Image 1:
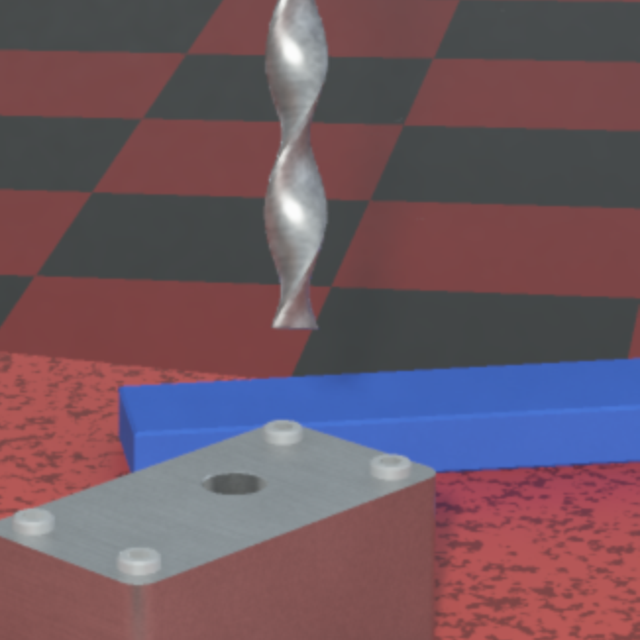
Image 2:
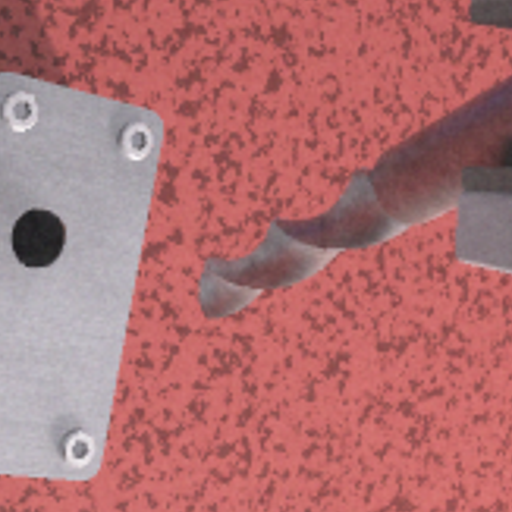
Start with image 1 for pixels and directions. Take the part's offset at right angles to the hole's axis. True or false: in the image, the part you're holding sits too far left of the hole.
False
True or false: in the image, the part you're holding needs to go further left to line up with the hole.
True
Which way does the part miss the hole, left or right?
right
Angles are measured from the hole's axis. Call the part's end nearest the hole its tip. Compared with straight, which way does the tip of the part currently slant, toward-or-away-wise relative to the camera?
Toward the camera
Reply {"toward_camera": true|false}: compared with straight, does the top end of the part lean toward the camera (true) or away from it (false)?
{"toward_camera": false}
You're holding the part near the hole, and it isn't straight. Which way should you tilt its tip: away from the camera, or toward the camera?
away
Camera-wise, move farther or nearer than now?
Farther
